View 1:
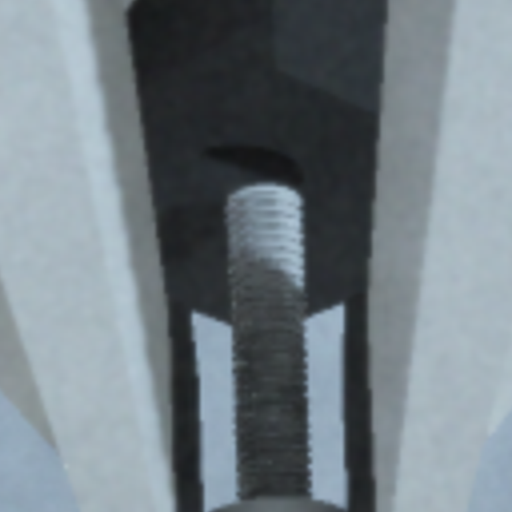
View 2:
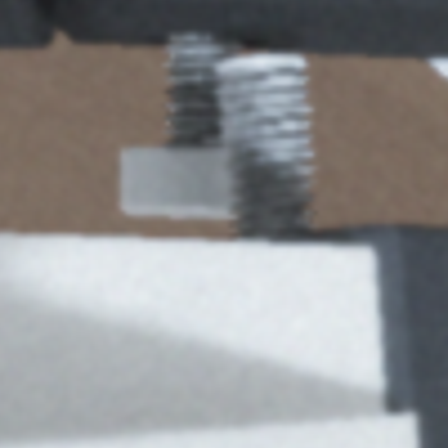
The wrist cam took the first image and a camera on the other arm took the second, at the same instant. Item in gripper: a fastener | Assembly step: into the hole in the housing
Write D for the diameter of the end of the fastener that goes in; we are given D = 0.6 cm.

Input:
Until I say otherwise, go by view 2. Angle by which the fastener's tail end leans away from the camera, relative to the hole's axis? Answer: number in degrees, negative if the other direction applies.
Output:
-3
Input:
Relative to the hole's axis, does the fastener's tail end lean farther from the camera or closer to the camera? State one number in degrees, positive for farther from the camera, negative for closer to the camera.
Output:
-3
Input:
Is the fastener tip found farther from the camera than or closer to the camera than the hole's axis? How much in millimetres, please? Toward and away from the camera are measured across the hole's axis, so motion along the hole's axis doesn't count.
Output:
Closer, 1 mm
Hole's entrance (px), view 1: (246,171)
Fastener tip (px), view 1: (263,200)
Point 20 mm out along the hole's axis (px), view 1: (224,411)
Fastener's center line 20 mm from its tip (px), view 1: (272,443)
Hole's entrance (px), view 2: (246,21)
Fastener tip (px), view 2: (261,61)
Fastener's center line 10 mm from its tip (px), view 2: (272,217)
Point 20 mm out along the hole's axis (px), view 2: (237,331)
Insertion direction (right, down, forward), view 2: [0.03, -1.00, 0.00]
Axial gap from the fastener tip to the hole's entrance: 3 mm
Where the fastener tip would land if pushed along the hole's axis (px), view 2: (262,20)
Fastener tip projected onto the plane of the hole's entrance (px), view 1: (266,168)
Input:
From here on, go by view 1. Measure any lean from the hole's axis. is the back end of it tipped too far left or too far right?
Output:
right
